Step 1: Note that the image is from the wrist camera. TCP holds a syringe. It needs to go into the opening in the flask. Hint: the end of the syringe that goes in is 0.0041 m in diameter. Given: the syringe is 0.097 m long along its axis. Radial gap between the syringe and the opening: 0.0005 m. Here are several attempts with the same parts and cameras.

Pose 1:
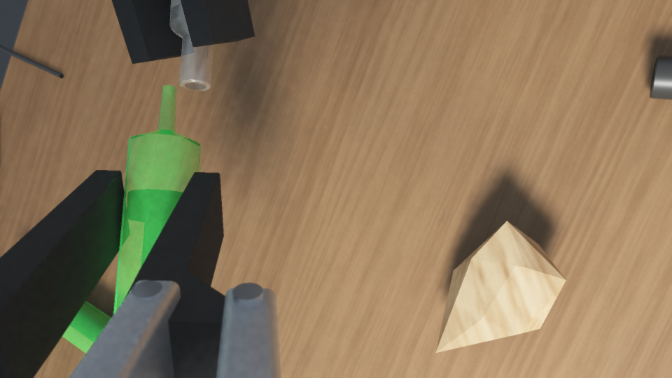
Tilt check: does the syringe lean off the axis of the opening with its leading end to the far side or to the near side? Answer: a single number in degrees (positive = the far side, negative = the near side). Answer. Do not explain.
0
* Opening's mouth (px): (195, 86)
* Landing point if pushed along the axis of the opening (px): (169, 85)
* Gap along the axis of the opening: 0.5 mm

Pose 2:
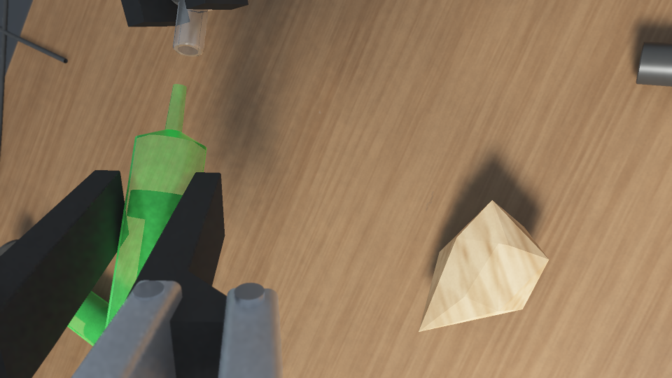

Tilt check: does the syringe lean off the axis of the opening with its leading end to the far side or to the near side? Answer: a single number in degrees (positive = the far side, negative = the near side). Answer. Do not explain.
-6

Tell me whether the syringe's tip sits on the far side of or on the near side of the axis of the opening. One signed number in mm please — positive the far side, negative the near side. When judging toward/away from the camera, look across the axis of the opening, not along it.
-3.2
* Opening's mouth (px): (188, 50)
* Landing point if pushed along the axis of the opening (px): (185, 44)
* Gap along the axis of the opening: 11.2 mm

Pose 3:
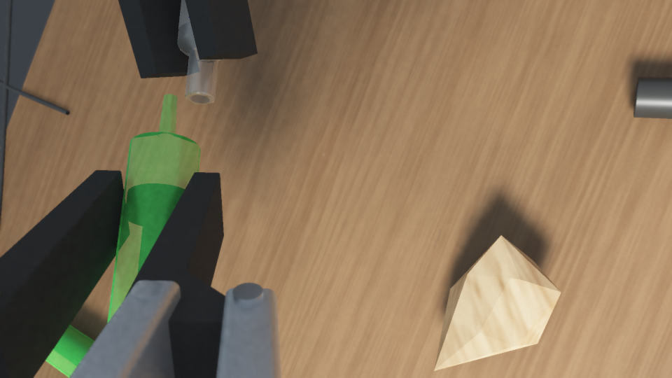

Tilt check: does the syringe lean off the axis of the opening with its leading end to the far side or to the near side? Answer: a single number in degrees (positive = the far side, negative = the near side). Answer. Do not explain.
5

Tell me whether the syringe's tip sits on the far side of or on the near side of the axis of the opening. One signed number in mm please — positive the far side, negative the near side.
0.0
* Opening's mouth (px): (200, 99)
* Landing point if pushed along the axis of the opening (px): (170, 95)
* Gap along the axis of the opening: 0.6 mm

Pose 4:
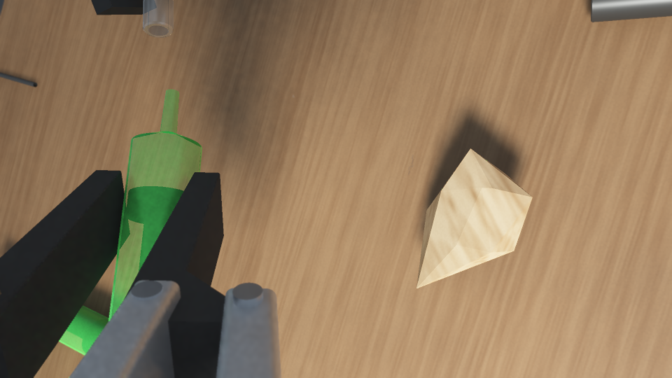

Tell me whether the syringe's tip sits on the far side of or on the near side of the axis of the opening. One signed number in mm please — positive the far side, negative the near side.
-1.1
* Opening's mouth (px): (158, 30)
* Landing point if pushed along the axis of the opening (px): (172, 29)
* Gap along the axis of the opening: 17.9 mm

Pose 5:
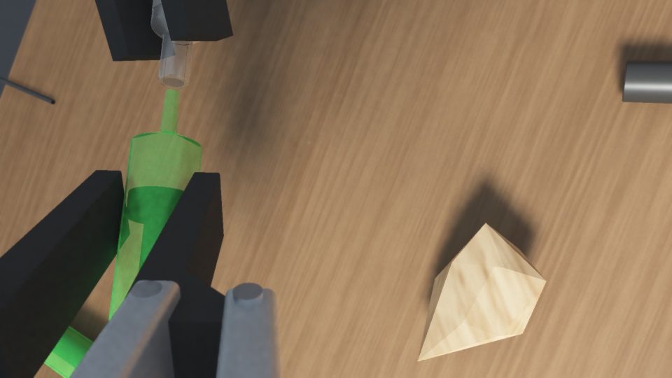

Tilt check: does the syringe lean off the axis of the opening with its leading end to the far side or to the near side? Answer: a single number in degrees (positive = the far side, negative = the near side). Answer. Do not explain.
0

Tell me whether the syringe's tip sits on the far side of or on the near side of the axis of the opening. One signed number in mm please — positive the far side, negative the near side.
0.0
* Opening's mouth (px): (173, 82)
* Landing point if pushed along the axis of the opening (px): (173, 82)
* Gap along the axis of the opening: 2.7 mm

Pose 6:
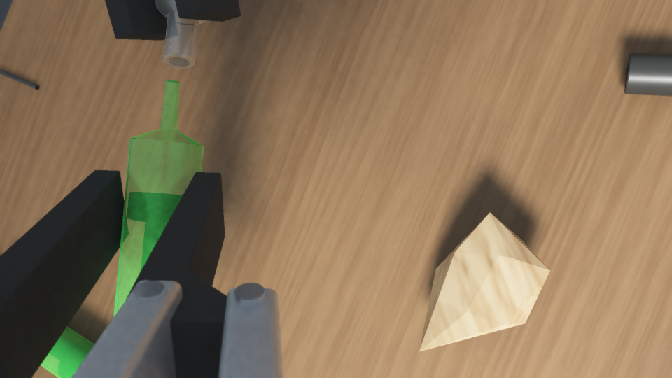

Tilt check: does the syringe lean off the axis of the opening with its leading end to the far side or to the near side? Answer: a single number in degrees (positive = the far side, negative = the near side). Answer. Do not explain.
-18

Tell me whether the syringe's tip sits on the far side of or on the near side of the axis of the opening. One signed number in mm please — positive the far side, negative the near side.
-3.4
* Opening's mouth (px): (179, 62)
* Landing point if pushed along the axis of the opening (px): (176, 55)
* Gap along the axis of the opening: 7.1 mm

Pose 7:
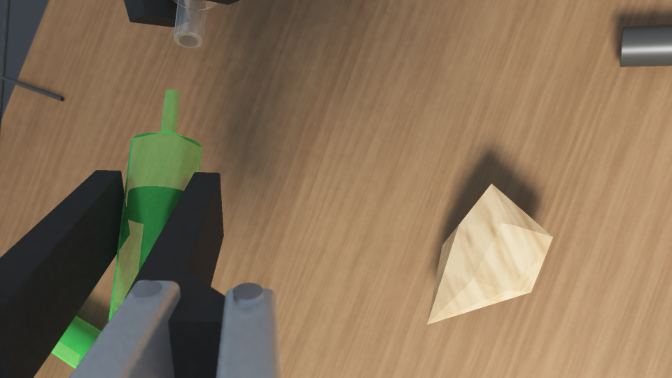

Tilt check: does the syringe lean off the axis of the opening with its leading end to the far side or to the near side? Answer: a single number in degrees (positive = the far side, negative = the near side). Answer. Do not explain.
-4

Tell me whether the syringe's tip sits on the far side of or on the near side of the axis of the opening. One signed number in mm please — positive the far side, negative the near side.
-0.2
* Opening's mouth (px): (188, 41)
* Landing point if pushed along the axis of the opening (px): (178, 39)
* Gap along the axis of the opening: 15.9 mm

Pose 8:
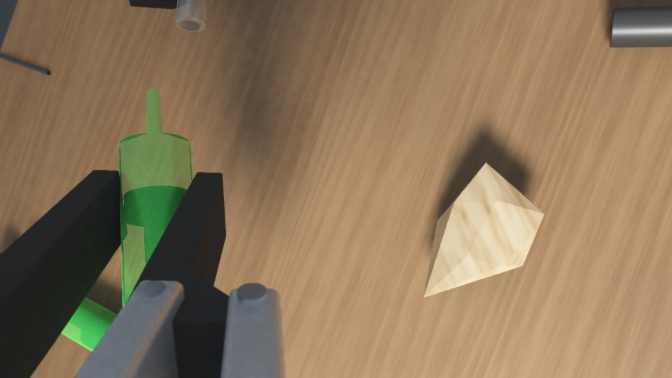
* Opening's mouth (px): (190, 25)
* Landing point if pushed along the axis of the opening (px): (158, 22)
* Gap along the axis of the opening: 20.0 mm
